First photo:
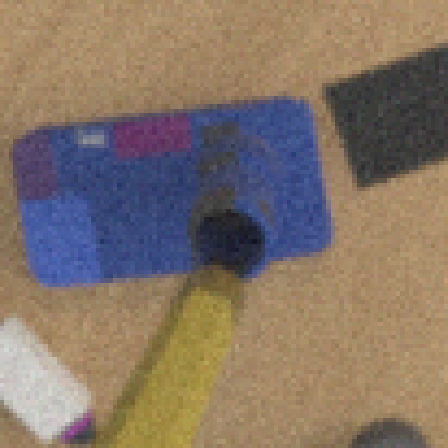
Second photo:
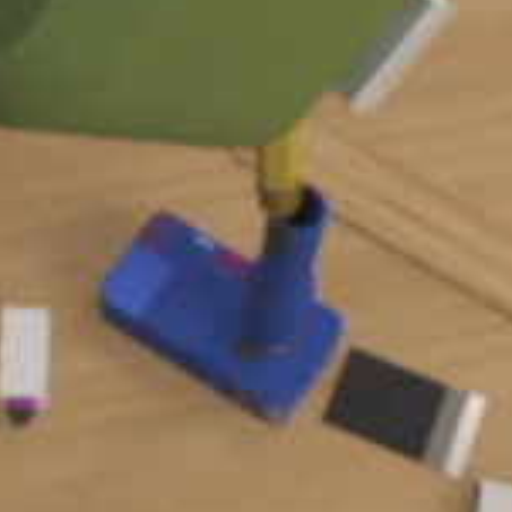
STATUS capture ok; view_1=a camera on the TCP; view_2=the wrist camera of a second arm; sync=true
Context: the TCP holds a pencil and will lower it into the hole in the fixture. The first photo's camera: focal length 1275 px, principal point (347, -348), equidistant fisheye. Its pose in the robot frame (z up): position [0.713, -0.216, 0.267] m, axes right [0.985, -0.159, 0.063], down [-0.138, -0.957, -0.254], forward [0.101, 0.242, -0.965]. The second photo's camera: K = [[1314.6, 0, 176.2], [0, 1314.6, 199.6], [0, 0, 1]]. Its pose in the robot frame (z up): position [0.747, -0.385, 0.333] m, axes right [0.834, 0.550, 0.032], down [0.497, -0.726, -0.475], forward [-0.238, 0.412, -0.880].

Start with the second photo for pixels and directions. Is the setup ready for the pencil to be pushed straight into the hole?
Not yet. Swing the pencil's rear end 6° right, pivoting on its leading end. Shift the pencil 4.6 mm right and 4.1 mm to the far side. Then push it straight in.

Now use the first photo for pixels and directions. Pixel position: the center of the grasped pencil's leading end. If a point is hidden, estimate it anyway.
(213, 294)

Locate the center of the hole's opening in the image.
(229, 243)

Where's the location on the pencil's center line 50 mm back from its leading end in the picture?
(148, 433)

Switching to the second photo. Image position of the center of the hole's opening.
(299, 207)

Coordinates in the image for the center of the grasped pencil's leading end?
(278, 201)

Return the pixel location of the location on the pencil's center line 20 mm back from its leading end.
(277, 151)

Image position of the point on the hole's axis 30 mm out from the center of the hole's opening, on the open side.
(316, 136)

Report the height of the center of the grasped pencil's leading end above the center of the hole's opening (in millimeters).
8.1 mm

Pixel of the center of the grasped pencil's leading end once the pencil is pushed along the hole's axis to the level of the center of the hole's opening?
(274, 219)

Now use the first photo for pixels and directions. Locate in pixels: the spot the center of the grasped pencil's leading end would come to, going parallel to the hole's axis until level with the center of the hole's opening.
(215, 281)
